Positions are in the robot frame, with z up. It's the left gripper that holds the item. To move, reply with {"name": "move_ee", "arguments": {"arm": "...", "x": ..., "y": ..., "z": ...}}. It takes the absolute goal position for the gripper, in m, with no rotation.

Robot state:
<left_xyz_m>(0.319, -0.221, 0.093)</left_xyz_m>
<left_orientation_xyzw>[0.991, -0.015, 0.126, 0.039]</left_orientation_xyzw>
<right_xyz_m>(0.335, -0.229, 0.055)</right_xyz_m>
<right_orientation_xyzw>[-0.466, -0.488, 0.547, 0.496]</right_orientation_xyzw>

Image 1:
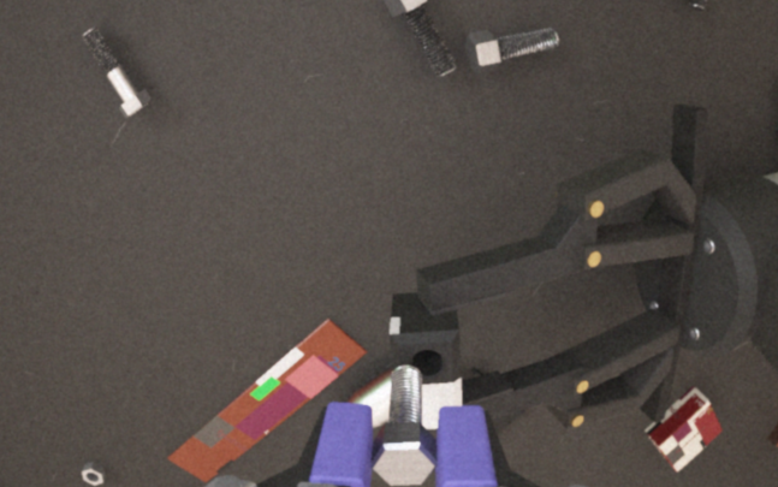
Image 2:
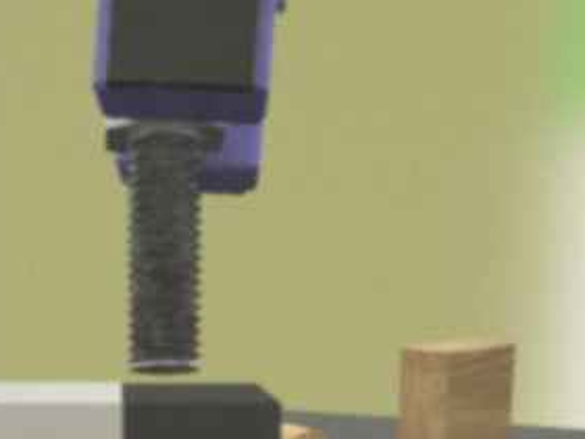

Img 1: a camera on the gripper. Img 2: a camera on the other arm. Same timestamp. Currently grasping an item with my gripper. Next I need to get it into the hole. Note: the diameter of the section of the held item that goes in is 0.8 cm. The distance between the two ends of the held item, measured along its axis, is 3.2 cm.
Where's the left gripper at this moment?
(0.319, -0.221, 0.093)
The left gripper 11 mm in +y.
{"name": "move_ee", "arguments": {"arm": "left", "x": 0.319, "y": -0.210, "z": 0.093}}
